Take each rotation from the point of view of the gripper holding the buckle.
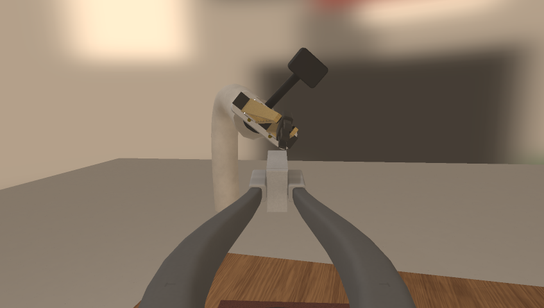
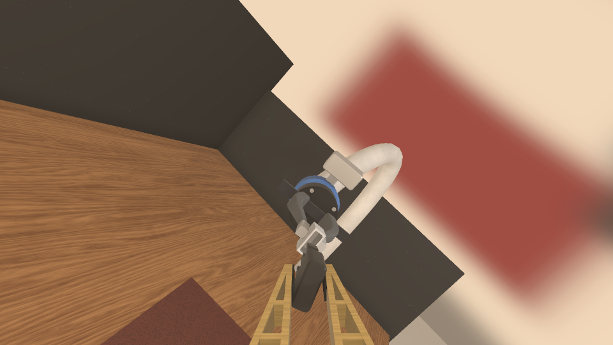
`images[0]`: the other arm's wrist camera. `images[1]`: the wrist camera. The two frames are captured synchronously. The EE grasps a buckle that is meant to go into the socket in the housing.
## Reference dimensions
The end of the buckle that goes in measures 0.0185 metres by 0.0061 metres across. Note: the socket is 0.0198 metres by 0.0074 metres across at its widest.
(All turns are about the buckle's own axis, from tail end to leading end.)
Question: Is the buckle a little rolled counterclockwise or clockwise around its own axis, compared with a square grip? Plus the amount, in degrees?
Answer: 23° clockwise
